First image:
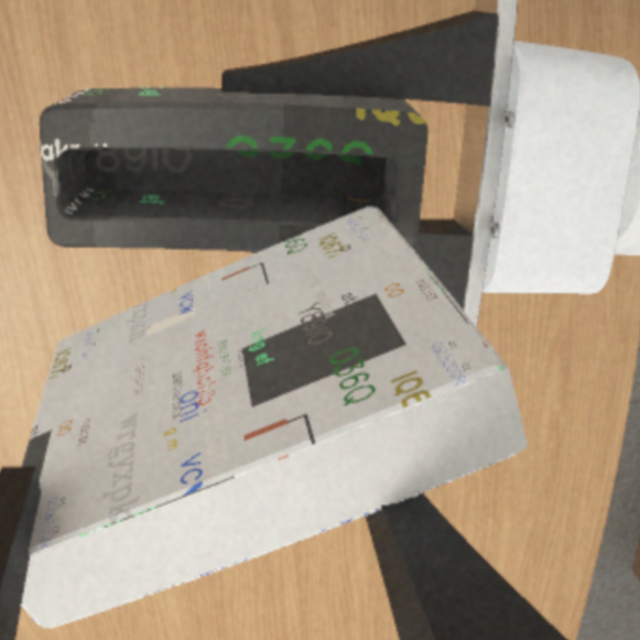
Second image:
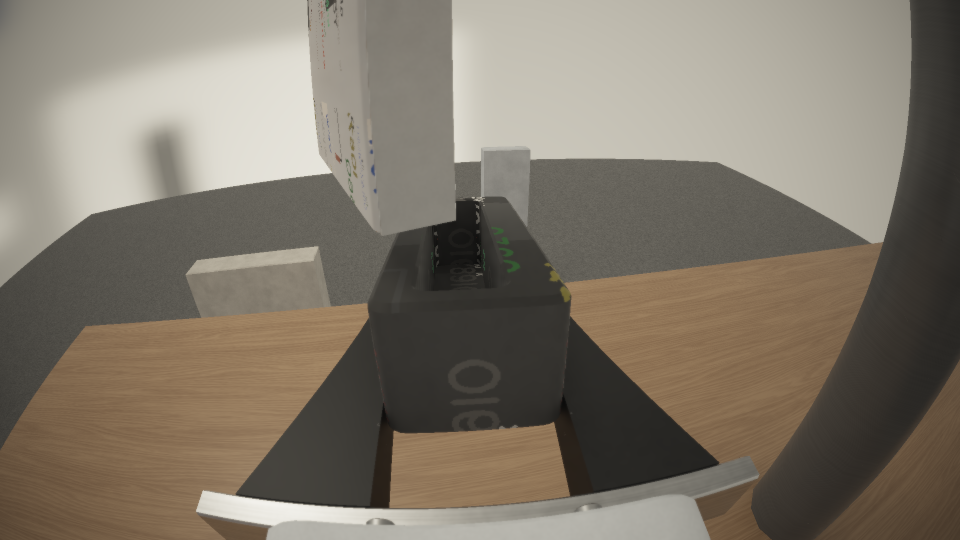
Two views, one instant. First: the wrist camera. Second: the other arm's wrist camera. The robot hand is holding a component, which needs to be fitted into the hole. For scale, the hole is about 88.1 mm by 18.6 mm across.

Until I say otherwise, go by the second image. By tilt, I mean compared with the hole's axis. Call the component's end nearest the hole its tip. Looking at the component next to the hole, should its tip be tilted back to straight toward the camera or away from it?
Its tip should be tilted back toward the camera.
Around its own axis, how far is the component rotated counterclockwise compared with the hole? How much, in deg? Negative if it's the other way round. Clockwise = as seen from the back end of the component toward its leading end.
24
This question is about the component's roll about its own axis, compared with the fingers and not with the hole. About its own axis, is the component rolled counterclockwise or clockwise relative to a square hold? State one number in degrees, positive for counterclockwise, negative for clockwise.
24
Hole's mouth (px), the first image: (225, 185)
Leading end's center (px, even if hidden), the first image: (223, 302)
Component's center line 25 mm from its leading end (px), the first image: (230, 346)
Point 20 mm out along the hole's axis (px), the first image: (217, 206)
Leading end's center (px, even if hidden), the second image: (366, 176)
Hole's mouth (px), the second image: (457, 228)
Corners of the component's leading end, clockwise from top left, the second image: (320, 154), (361, 147), (457, 219), (379, 235)
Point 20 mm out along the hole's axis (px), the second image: (454, 160)
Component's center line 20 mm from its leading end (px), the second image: (360, 106)
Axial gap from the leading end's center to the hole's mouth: 17.2 mm
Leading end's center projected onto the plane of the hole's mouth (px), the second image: (372, 233)
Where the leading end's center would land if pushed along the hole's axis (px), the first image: (229, 277)
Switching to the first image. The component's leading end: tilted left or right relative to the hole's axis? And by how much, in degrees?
8 degrees left
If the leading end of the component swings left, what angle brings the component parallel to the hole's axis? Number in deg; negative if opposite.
-8
